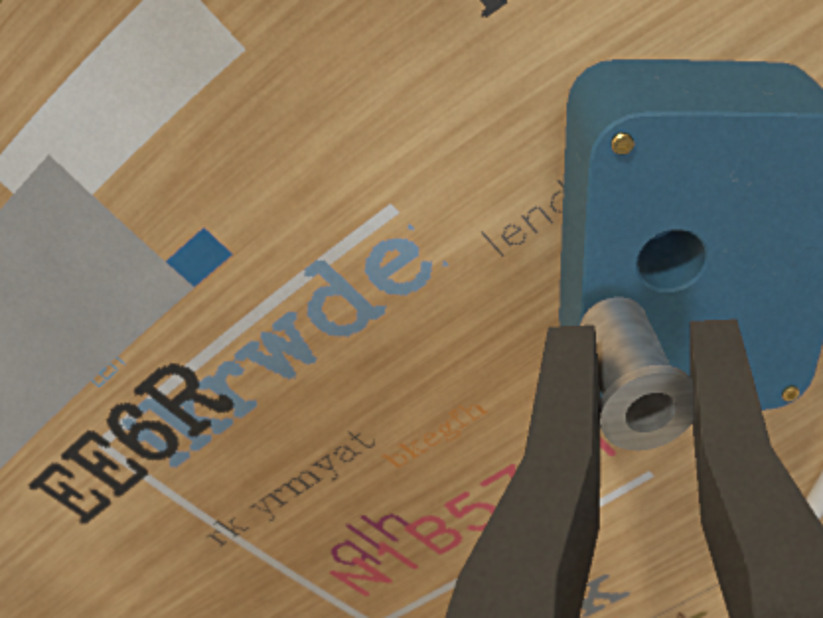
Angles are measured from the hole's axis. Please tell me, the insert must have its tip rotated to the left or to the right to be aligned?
To the right.

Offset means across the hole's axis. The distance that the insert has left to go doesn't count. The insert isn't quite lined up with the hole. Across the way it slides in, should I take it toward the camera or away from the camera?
toward

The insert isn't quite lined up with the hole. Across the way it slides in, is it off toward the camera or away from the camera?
away

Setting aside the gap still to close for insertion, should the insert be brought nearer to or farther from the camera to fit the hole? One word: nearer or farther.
nearer

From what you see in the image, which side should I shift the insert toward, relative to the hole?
The right

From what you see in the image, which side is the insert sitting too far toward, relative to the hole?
The left

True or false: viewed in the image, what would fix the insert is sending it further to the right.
True
